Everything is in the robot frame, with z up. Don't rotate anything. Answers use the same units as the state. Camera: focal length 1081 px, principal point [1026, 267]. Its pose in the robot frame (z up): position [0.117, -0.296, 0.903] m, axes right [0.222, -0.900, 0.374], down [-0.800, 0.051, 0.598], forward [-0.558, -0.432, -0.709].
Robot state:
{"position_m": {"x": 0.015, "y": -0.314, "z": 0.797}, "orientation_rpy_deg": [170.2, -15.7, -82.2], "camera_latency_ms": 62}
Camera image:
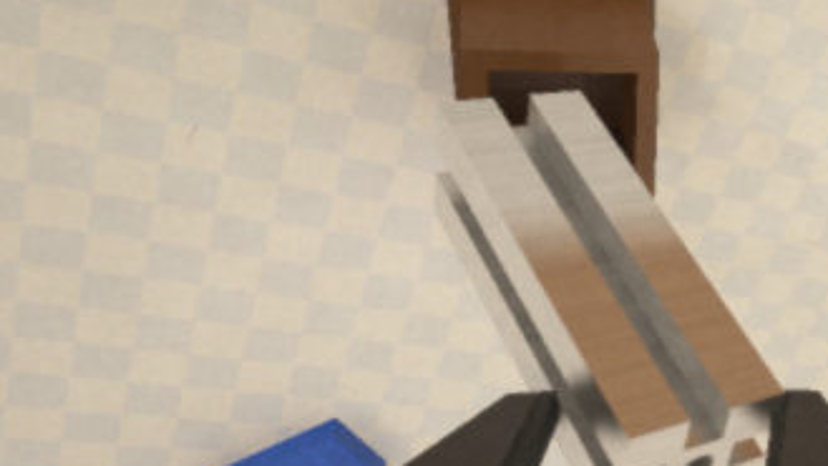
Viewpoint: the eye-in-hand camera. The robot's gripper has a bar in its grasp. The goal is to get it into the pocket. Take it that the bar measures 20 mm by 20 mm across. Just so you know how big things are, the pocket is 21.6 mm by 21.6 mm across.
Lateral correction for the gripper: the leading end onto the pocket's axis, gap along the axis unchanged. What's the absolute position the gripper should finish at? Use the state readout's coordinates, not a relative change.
{"x": 0.014, "y": -0.323, "z": 0.797}
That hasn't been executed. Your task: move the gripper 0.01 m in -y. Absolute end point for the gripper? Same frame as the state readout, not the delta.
{"x": 0.015, "y": -0.324, "z": 0.797}
